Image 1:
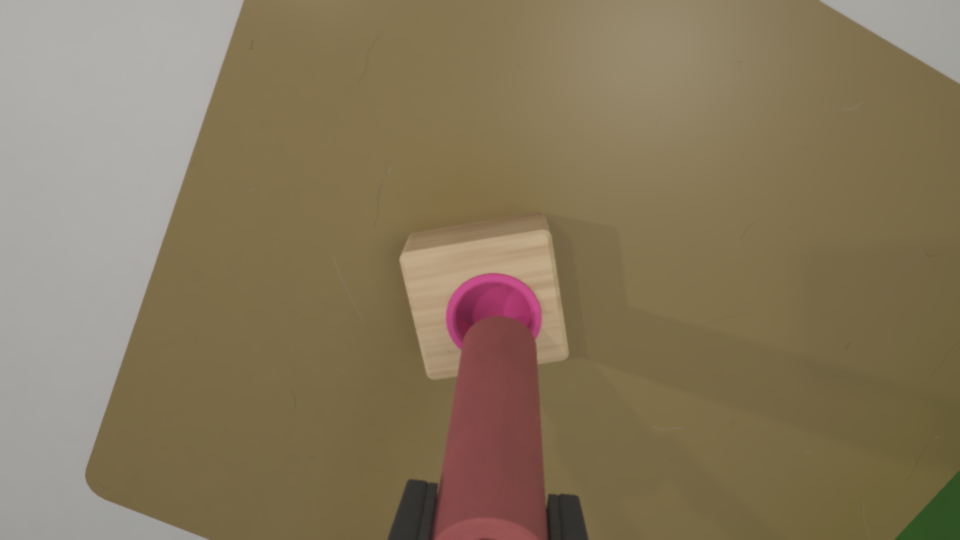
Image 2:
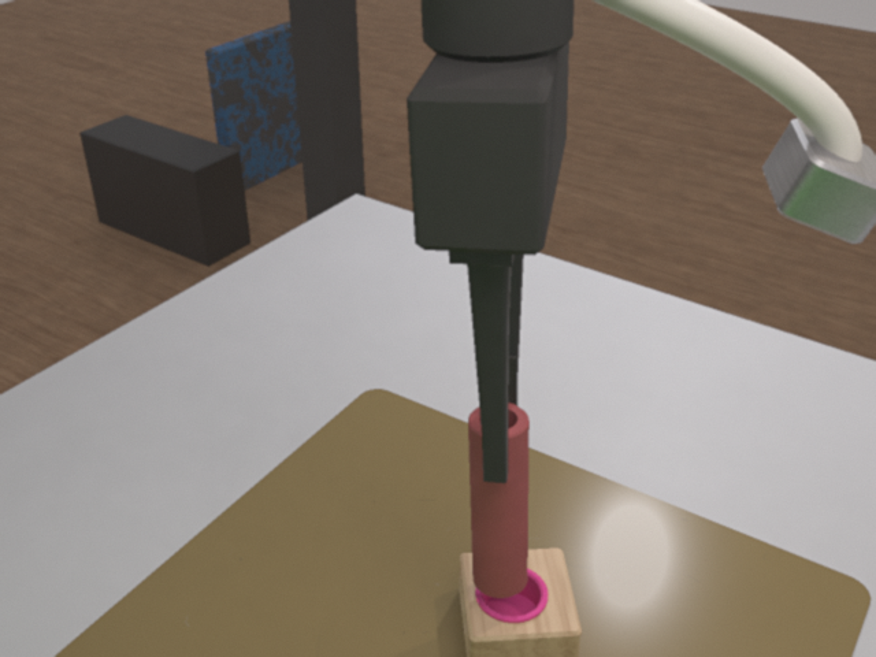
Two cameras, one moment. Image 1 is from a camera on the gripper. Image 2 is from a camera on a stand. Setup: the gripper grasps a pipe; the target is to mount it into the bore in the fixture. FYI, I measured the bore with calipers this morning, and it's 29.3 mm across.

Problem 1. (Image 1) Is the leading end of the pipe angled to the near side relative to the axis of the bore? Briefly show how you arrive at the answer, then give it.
If it were straight, the pipe would be seen about 27° from end-on
It's seen about 30° from end-on
Its tail end leans 30 - 27 = 3° to the far side, so its leading end points to the near side
=> Yes
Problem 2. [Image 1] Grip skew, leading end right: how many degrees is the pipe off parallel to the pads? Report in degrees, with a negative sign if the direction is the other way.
0
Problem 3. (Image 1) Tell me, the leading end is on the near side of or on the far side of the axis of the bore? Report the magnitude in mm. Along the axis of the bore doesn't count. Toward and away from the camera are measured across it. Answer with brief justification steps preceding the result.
Image 1: leading end at (499, 349), bore at (493, 319)
Image 2: leading end at (500, 577), bore at (511, 591)
Let g be the gap along the axis, d the offset away from image 1's camera, and s the offset to the right in image 1
s ≈ 2.0 mm
In image 1 it looks 10.6 mm out along the axis: 0.42 g + 0.91 d - 0.01 s = 10.6
In image 2 it looks 6.3 mm out along the axis: 0.66 g - 0.02 d - 0.75 s = 6.3
Solving: g = 12.0 mm, d = 6.1 mm
=> 6.1 mm to the far side
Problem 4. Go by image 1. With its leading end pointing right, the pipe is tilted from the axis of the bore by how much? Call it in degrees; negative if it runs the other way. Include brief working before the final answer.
Leading end at (499, 349)
50 mm back along its center line: (494, 435)
If it were straight, that would be at (501, 429)
The difference has a component of 6.3 px left
At about 3.45 px/mm, that's 6.3 / 3.45 = 1.8 mm
Its tail end leans asin(1.8 / 50) = 2° that way, so its leading end points right
=> 2
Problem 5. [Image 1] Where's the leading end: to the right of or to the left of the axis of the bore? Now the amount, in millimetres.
2.0 mm right
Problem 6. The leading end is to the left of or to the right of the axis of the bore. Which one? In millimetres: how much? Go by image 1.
2.0 mm right
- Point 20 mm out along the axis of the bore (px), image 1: (493, 343)
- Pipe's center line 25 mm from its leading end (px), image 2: (499, 539)
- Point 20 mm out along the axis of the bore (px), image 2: (513, 563)
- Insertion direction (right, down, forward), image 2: [0.00, 0.83, 0.55]
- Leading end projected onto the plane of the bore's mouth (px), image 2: (499, 593)
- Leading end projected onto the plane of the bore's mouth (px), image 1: (499, 334)
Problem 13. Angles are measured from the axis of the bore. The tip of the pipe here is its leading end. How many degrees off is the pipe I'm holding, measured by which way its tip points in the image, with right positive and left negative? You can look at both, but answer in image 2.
2°
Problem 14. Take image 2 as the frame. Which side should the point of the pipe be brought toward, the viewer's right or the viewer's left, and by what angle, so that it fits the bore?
The viewer's left, 2°
